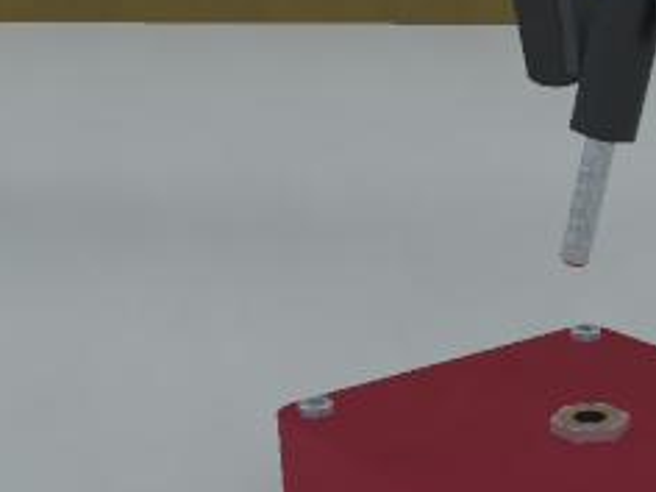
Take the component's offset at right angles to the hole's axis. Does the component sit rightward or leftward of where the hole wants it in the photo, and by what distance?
Leftward, 2.0 mm
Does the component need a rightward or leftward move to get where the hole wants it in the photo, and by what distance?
Rightward, 2.0 mm
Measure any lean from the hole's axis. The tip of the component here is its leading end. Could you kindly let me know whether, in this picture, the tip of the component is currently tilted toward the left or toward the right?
The tip is tilted toward the left.
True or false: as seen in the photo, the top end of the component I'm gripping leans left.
False
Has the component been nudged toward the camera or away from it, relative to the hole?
Away from it
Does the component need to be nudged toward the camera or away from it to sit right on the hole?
Toward it
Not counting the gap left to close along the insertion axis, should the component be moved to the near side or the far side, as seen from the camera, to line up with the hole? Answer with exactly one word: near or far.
near
